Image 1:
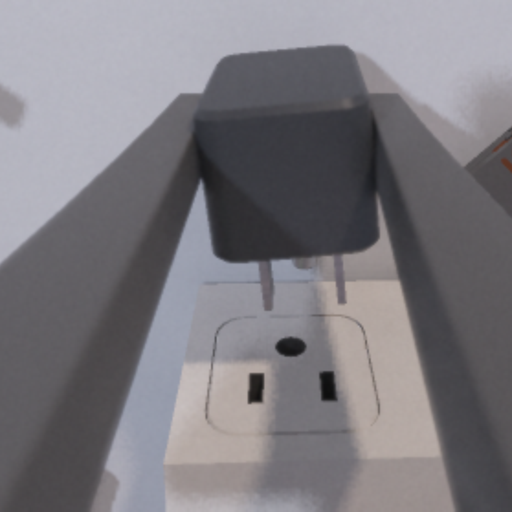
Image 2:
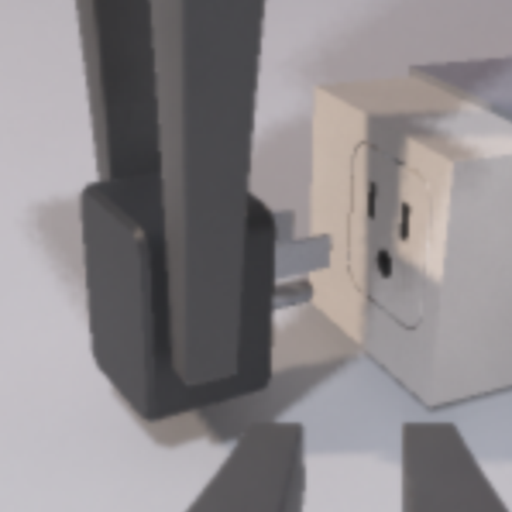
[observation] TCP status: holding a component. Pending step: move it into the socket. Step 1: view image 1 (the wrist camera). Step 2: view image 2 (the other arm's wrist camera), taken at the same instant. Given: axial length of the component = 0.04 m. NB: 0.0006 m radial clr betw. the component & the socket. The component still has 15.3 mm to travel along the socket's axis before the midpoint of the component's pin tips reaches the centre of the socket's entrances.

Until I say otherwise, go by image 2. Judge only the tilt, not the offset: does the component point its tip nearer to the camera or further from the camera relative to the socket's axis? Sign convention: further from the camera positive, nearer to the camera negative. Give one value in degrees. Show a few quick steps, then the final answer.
Tip at (309, 261)
30 mm back along its center line: (167, 294)
If it were straight, that would be at (160, 288)
The difference has a component of 4.5 px nearer to the camera
At about 1.67 px/mm, that's 4.5 / 1.67 = 2.7 mm
Its tail end leans asin(2.7 / 30) = 5° that way, so its tip points further from the camera
Answer: 5

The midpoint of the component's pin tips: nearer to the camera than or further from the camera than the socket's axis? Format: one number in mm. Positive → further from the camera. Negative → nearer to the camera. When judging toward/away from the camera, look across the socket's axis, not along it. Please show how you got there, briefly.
Image 2: tip at (309, 261), socket at (386, 235)
Image 1: tip at (305, 281), socket at (291, 367)
Let g be the gap along the axis, d the offset away from image 2's camera, and s the offset downward in image 2
s ≈ 2.4 mm
In image 2 it looks 15.3 mm out along the axis: 0.87 g + 0.49 d = 15.3
In image 1 it looks 2.6 mm across the axis (right is positive): 0.89 d - 0.46 s = 2.6
Solving: g = 15.2 mm, d = 4.2 mm
Answer: 4.2

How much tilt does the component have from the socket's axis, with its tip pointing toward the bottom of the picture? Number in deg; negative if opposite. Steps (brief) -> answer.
Tip at (309, 261)
30 mm back along its center line: (167, 294)
If it were straight, that would be at (160, 288)
The difference has a component of 6.5 px toward the bottom of the picture
At about 5.65 px/mm, that's 6.5 / 5.65 = 1.2 mm
Its tail end leans asin(1.2 / 30) = 2° that way, so its tip points toward the top of the picture
Answer: -2

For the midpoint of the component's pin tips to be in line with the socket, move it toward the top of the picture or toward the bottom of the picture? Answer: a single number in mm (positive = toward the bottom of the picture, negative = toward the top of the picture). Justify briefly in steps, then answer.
Tip at (309, 261), socket at (386, 235)
Gap along the axis ≈ 15.3 mm
Pushed straight in, it lands at (378, 249)
Its miss has a component of 12.1 px toward the bottom of the picture
Scale that way ≈ 5.12 px/mm
Offset = 12.1 / 5.12 = 2.4 mm
Answer: -2.4

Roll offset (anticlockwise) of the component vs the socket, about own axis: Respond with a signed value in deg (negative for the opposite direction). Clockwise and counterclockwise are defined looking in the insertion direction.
-2
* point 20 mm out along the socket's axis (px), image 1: (291, 270)
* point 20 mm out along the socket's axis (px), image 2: (294, 251)
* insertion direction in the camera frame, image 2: [0.87, -0.22, 0.45]
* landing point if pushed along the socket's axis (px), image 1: (305, 352)
